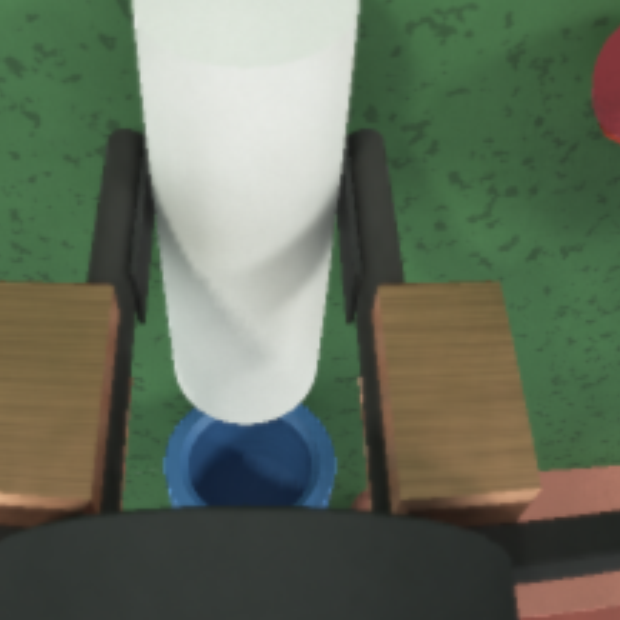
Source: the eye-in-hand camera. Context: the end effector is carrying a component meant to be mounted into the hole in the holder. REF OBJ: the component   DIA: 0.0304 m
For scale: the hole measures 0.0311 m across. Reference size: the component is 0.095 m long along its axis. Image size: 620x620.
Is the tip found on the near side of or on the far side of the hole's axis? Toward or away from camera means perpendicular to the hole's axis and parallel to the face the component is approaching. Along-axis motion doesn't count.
far side

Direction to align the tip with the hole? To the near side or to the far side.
near side

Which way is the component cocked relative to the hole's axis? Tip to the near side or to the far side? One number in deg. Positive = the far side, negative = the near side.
0
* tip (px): (245, 361)
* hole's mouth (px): (250, 461)
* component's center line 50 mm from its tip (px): (245, 212)
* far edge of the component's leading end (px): (246, 303)
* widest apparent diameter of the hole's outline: 124 px
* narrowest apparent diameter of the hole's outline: 110 px
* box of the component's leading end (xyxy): [174, 303, 316, 423]
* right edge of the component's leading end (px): (316, 360)
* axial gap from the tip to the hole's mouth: 42.0 mm
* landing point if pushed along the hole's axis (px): (245, 442)
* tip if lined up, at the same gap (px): (250, 382)
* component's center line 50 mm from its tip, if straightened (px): (245, 212)
